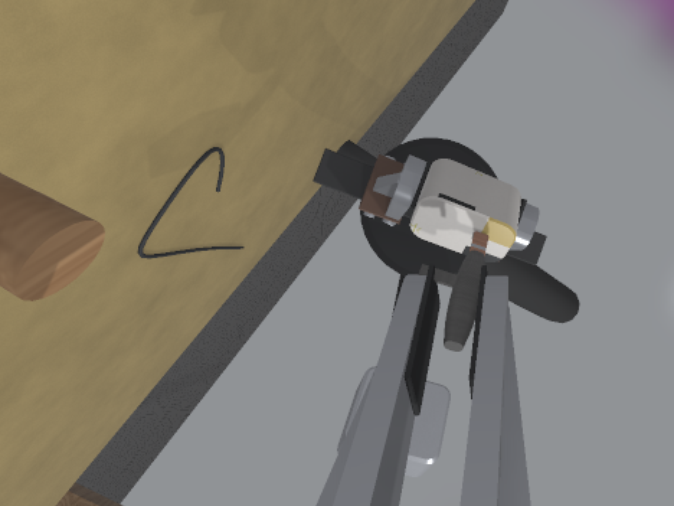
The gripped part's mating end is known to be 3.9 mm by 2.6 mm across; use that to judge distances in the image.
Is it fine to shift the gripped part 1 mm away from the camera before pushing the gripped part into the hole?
Not yet. Swing the gripped part's rear end 2° right, pivoting on its tip. Roll it 6° clockwise, as seen from its rear end. Then make that move, and guide it straight in.
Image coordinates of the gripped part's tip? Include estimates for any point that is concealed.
(480, 236)
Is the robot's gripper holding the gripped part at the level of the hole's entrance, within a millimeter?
yes
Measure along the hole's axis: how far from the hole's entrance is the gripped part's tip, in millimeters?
1 mm
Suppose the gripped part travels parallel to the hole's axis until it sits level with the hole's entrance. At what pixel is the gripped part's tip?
(481, 234)
